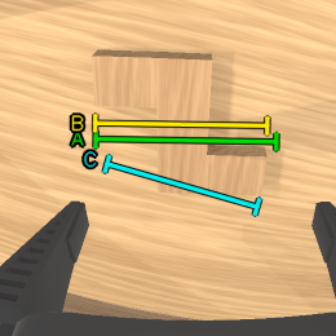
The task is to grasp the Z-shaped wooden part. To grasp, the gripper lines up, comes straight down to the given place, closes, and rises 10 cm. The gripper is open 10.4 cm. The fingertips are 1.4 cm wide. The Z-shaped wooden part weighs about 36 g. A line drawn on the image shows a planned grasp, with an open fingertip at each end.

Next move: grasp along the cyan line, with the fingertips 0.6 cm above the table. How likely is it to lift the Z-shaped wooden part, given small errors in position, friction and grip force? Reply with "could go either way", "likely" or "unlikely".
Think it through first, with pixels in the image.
Open fingertips: (107, 163) and (257, 206)
Way in: clear.
The fingers overlap it by 0.7 cm from their tips.
They meet a corner or a slope.
That's too steep for friction to hold.
Answer: unlikely
